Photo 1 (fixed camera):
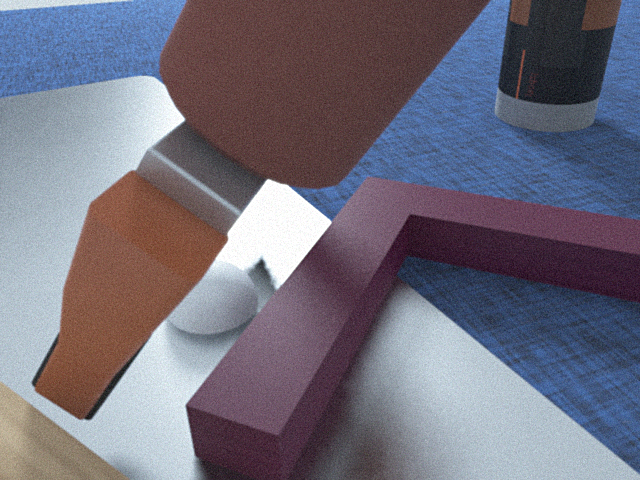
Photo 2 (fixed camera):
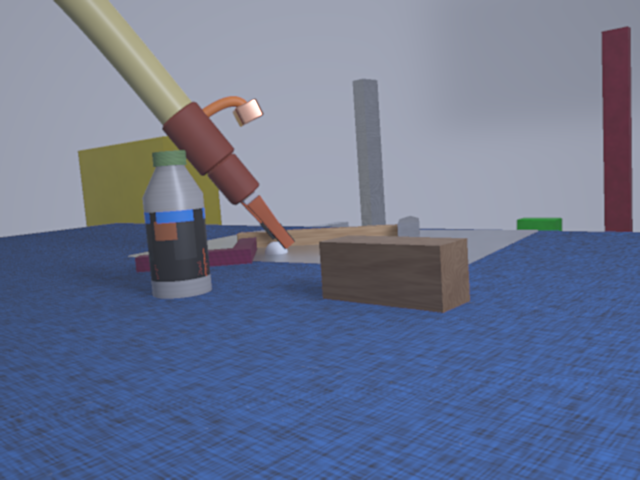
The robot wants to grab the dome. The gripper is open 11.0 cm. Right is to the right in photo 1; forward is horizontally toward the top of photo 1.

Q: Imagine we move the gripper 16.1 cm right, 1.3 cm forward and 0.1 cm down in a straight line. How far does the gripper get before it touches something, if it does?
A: About 2.1 cm
